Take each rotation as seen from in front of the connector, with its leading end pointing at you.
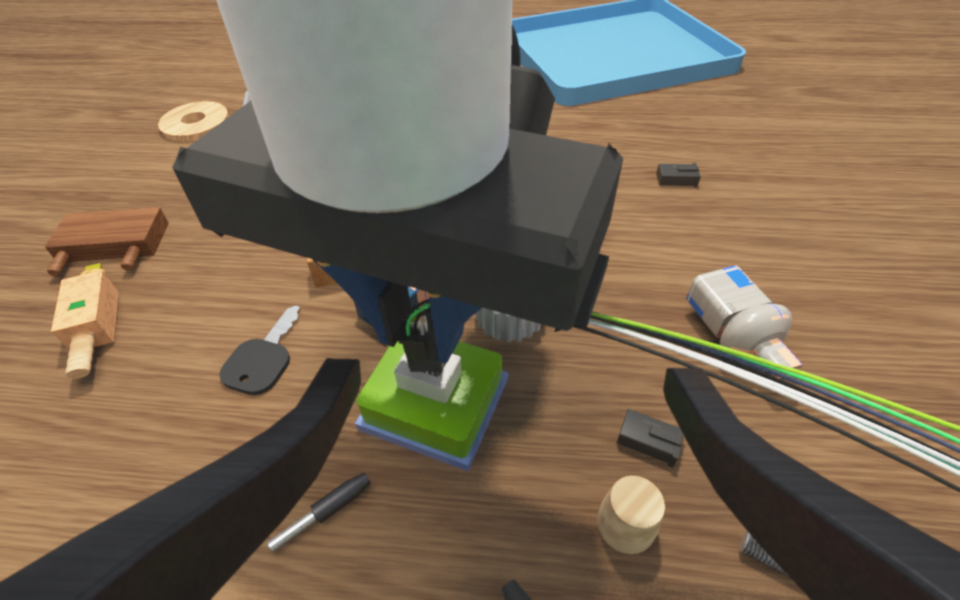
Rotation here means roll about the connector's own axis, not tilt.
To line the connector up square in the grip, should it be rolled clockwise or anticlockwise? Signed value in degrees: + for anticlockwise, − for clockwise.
22
